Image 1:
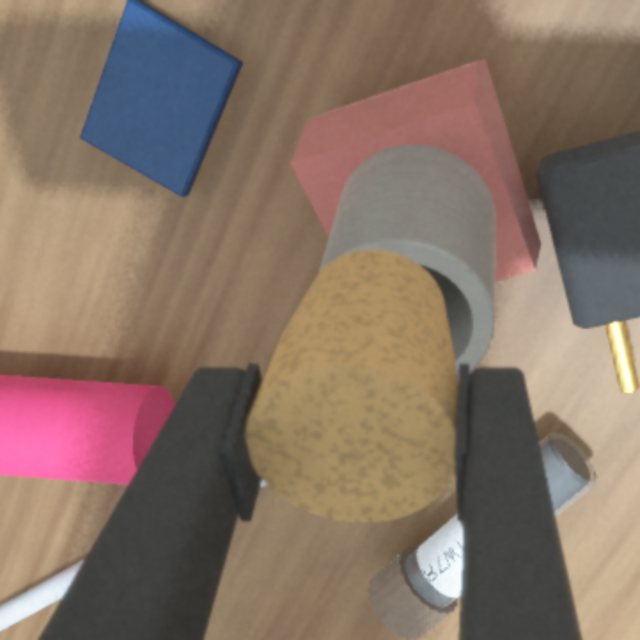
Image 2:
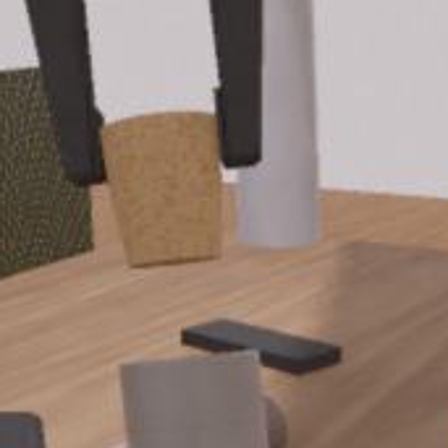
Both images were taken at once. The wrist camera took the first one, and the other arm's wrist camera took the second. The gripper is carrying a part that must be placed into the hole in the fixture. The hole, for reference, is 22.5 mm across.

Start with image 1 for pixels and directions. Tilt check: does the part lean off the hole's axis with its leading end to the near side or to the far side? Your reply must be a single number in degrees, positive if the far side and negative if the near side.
0
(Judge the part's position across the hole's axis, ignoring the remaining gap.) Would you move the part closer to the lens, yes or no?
No
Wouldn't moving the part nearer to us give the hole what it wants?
No
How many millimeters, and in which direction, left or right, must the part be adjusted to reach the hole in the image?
4 mm, right
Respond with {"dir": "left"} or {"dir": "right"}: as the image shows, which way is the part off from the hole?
{"dir": "left"}
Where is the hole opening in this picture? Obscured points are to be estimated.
[403, 322]
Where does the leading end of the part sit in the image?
[377, 309]
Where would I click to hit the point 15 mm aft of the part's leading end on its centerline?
[365, 378]
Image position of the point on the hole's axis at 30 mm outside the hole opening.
[384, 449]
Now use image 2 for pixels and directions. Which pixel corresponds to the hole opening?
[188, 356]
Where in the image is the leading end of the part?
[175, 262]
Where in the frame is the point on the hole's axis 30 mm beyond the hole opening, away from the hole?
[173, 215]
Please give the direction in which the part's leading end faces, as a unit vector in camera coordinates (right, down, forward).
[0.11, 0.99, 0.11]
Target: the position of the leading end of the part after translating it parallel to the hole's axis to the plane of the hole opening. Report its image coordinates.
[185, 357]
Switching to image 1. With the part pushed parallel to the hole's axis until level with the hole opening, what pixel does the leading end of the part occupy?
[390, 238]
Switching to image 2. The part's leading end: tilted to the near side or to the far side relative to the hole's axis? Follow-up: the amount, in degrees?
0 deg
